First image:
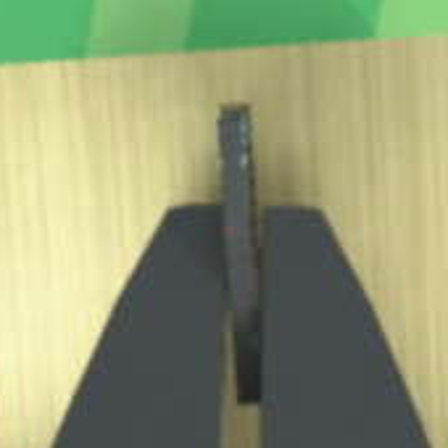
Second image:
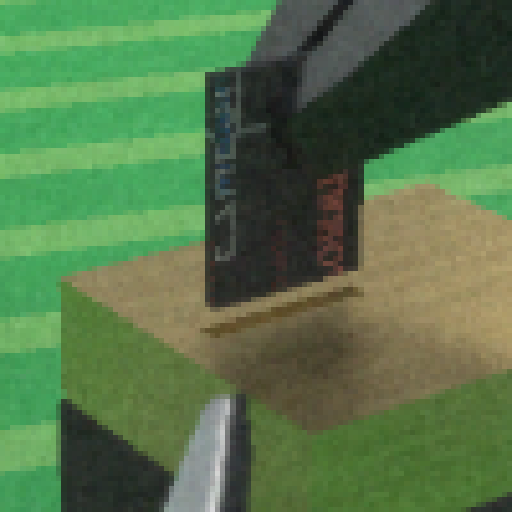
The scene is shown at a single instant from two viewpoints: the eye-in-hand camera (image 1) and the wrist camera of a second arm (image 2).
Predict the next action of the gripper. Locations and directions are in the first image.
It's lined up and straight, so guide it straight in.
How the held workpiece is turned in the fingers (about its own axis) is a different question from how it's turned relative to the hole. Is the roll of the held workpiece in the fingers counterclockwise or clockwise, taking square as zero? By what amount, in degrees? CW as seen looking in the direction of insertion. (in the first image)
counterclockwise, 5 deg
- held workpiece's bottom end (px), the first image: (243, 218)
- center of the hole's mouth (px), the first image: (242, 214)
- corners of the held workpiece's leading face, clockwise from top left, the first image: (226, 110), (245, 109), (260, 324), (241, 325)
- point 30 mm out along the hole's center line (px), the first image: (237, 255)
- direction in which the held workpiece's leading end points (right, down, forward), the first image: [0.00, -0.08, 1.00]
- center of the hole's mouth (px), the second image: (285, 311)
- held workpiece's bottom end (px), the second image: (284, 287)
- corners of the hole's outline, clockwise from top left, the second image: (198, 329), (352, 285), (367, 293), (214, 338)
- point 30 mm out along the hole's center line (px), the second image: (288, 97)
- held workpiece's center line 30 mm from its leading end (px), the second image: (287, 72)
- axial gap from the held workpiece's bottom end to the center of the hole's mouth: 3.3 mm
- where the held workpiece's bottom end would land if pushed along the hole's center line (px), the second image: (284, 310)
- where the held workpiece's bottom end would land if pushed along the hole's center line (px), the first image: (243, 214)
